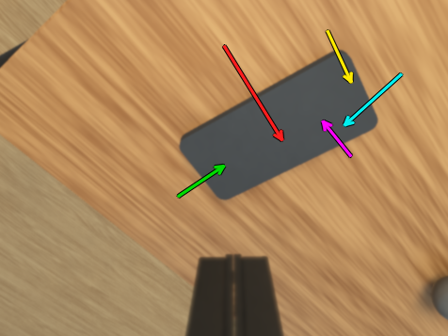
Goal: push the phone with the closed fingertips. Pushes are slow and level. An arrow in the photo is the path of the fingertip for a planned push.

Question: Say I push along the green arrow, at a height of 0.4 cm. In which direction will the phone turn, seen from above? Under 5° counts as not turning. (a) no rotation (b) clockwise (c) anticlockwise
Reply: a

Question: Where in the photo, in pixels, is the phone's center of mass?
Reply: (276, 132)

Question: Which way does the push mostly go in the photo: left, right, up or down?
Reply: right
